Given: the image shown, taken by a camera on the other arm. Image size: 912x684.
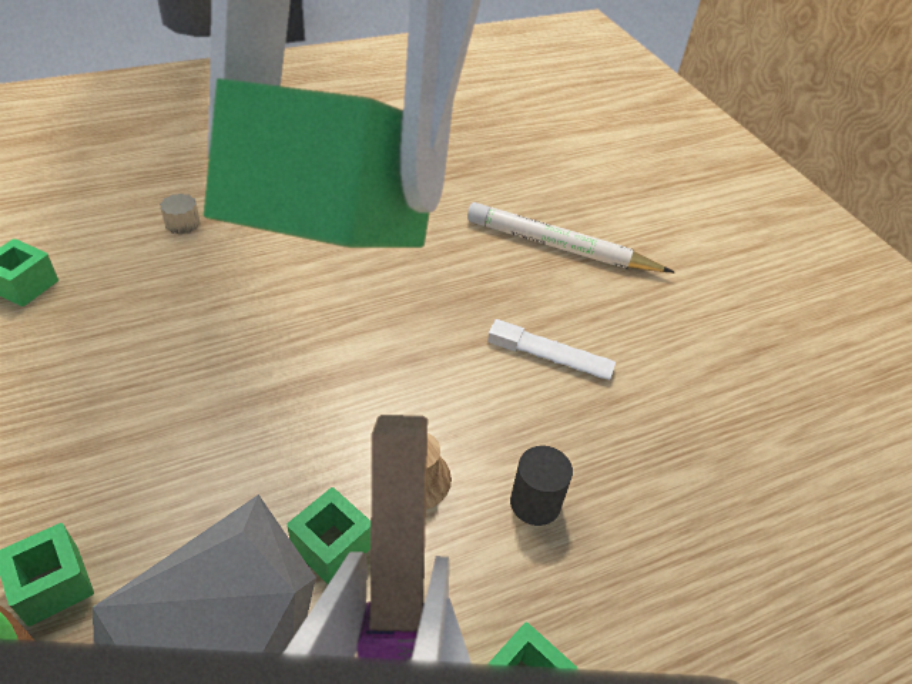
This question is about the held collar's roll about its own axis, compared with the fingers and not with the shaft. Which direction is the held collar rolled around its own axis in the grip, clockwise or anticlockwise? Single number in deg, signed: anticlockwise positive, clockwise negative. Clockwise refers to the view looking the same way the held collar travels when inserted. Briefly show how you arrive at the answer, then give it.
Across its leading end, its midline runs from (253, 219) to (391, 248)
Square in the fingers, that would run from (247, 219) to (396, 247)
So it's rolled about 8° clockwise
Answer: -8

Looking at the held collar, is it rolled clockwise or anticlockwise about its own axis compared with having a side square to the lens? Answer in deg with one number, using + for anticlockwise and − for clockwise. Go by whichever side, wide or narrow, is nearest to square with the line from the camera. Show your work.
Across its leading end, its midline runs from (253, 219) to (391, 248)
Square to the camera, that would run from (236, 220) to (400, 245)
So it's rolled about 32° clockwise
Answer: -32

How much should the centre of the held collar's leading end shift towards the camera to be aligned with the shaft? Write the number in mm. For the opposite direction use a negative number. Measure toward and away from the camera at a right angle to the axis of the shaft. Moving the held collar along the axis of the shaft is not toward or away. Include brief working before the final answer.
Leading end at (320, 233), shaft at (400, 421)
Gap along the axis ≈ 27.5 mm
Pushed straight on, it lands at (321, 416)
Its miss has a component of 5.4 px further from the camera
Scale that way ≈ 2.04 px/mm
Offset = 5.4 / 2.04 = 2.6 mm
Answer: 2.6

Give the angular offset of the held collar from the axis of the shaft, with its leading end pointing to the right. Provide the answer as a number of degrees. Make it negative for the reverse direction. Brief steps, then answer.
Leading end at (320, 233)
10 mm back along its center line: (329, 163)
If it were straight, that would be at (319, 162)
The difference has a component of 9.7 px to the right
At about 7.18 px/mm, that's 9.7 / 7.18 = 1.4 mm
Its rear end leans asin(1.4 / 10) = 8° that way, so its leading end points to the left
Answer: -8

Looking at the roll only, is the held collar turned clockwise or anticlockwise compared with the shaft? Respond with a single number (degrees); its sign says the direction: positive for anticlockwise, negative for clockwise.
-22

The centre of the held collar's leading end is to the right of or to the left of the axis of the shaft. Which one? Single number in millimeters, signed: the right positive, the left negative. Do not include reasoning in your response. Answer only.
-11.9

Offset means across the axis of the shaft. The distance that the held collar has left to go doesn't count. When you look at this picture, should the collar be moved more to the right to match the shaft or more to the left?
right
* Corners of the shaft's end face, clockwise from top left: (381, 414), (423, 415), (420, 428), (377, 427)
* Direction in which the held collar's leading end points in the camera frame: [-0.16, 0.97, 0.19]
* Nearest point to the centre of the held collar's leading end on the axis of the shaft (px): (403, 236)
